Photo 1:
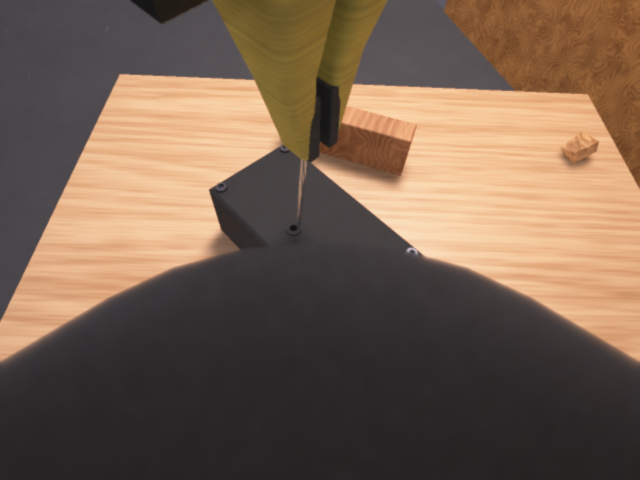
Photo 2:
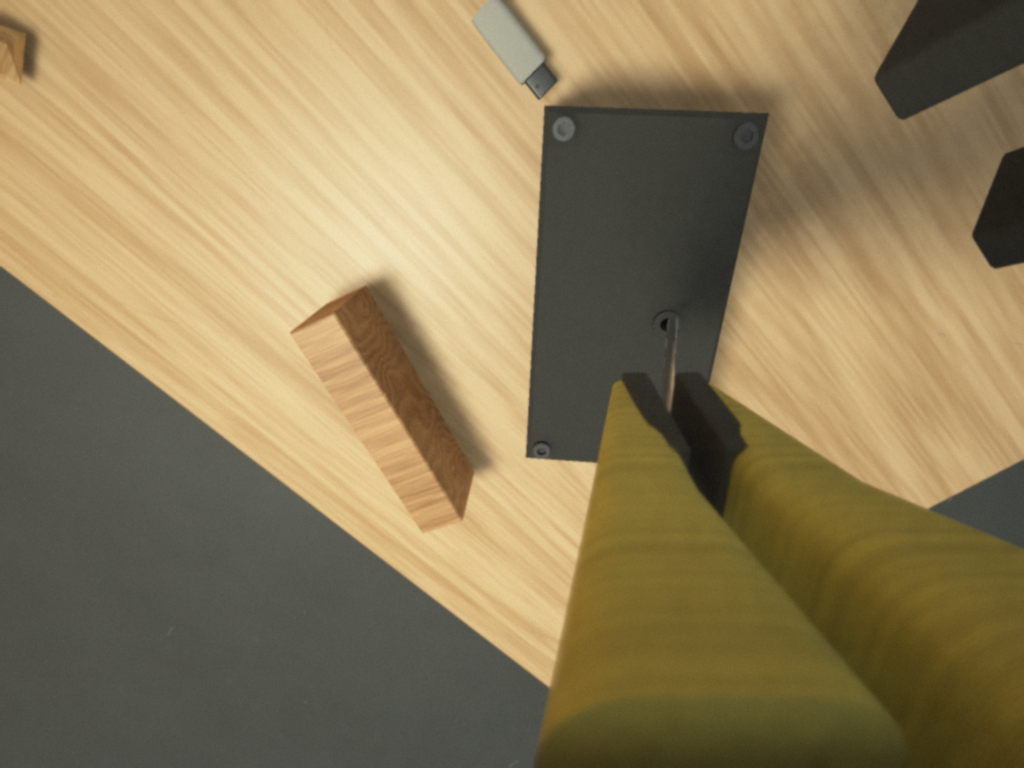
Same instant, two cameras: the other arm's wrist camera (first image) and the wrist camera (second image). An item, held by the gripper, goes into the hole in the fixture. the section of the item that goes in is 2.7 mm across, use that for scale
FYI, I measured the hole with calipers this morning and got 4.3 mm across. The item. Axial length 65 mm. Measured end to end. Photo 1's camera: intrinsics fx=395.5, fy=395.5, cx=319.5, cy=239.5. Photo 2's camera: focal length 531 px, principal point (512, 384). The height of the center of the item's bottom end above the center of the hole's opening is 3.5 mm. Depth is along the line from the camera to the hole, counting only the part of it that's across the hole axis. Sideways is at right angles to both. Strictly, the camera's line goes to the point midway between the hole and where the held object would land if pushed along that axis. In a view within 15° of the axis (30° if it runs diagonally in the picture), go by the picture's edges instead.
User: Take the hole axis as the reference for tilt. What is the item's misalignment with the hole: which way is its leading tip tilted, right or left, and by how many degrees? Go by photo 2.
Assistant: Right, 14 degrees
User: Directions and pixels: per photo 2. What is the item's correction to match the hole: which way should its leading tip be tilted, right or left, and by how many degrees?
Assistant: Left, 14 degrees
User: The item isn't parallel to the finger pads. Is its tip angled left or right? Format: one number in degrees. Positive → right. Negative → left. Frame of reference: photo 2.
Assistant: 16
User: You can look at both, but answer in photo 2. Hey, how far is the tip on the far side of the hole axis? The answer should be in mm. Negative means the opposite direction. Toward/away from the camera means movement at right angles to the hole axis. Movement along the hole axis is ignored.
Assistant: -3.2
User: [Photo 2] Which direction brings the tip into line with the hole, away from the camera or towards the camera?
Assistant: Away
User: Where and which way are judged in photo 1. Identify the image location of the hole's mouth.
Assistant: (293, 227)
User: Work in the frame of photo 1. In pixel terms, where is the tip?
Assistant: (298, 229)
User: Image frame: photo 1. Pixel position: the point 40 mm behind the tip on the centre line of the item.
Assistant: (303, 164)
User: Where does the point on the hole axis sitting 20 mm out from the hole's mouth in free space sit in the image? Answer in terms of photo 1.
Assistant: (292, 204)
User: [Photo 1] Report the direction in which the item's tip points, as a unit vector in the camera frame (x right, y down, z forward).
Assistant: [-0.10, 0.72, 0.69]
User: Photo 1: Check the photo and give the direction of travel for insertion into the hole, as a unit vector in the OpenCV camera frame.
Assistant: [-0.04, 0.54, 0.84]
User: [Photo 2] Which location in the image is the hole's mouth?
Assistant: (667, 324)
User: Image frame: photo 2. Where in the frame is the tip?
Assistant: (673, 315)
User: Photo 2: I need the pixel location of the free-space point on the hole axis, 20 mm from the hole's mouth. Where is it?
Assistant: (680, 349)
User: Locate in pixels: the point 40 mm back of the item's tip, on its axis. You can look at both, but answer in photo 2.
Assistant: (667, 387)
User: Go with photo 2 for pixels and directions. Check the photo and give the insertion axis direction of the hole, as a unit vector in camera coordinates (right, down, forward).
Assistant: [0.08, -0.44, 0.89]
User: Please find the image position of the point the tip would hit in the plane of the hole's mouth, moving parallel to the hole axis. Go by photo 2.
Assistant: (671, 311)
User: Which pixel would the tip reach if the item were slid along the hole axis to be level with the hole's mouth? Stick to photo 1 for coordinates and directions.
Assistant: (298, 233)
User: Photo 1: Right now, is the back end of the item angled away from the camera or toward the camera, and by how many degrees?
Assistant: Away from the camera, 13 degrees
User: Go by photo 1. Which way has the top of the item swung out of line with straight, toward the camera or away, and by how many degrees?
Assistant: Away from the camera, 13°
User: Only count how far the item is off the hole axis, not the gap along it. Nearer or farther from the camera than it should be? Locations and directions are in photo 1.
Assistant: nearer
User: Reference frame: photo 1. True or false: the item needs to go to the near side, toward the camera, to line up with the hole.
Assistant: False
